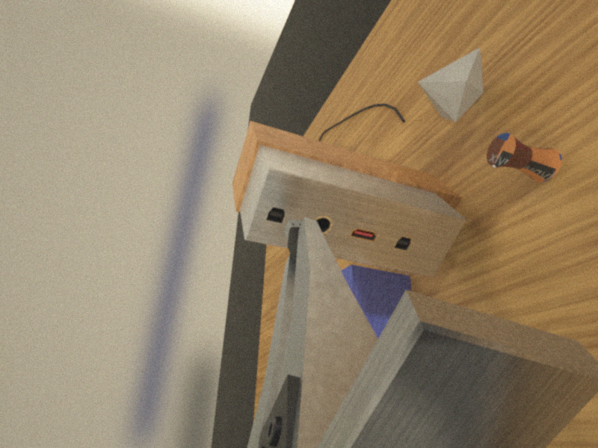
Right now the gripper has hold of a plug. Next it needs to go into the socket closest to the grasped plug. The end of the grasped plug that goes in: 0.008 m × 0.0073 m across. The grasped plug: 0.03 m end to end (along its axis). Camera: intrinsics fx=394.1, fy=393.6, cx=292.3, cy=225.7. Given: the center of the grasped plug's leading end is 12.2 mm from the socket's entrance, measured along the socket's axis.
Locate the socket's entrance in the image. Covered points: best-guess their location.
(276, 215)

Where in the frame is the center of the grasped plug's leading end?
(293, 226)

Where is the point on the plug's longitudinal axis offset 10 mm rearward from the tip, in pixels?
(298, 235)

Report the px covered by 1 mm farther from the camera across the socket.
1.7

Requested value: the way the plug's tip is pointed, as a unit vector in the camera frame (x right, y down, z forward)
[-0.21, -0.42, 0.88]

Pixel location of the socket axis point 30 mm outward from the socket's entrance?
(286, 245)

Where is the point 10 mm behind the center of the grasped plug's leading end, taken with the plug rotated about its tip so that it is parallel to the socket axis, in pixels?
(297, 236)

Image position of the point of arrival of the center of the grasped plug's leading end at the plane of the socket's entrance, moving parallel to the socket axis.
(289, 215)

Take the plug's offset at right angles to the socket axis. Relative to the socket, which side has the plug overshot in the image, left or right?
Right

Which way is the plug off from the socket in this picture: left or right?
right

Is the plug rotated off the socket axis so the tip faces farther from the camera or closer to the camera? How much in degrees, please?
3.5° farther

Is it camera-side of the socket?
No.

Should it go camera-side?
Yes.

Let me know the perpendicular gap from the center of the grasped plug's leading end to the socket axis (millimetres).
6.6
